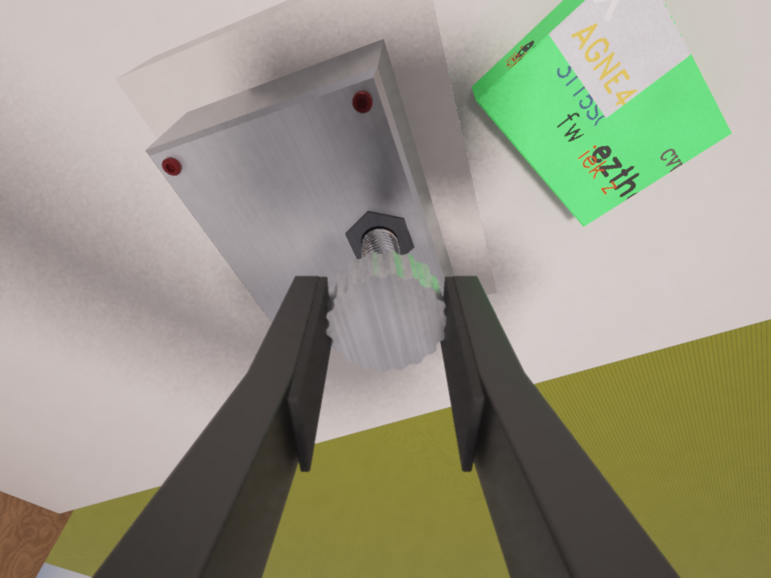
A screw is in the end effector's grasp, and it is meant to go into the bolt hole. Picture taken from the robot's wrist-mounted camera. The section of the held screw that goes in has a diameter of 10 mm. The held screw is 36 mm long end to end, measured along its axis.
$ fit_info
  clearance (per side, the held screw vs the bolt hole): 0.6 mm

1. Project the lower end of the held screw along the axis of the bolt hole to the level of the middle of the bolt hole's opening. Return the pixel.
[382, 223]

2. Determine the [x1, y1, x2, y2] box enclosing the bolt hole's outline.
[360, 226, 398, 257]

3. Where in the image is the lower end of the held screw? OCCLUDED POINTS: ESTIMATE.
[379, 245]

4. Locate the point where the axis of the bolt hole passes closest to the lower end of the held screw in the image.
[377, 263]

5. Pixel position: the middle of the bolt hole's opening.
[379, 242]

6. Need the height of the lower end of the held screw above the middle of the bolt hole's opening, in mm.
10 mm

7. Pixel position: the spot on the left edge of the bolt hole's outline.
[360, 240]

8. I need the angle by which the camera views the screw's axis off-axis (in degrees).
26 deg

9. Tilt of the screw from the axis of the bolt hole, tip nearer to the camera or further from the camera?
Further

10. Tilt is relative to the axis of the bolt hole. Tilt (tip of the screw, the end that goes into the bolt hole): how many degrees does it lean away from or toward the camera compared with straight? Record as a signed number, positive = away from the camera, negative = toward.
10°

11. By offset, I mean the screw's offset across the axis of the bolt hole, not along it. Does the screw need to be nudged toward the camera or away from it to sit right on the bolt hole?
Away from it

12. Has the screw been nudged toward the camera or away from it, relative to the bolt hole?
Toward it

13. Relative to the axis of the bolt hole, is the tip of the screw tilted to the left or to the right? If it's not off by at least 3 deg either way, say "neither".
Left

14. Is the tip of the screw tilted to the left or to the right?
The tip is tilted to the left.
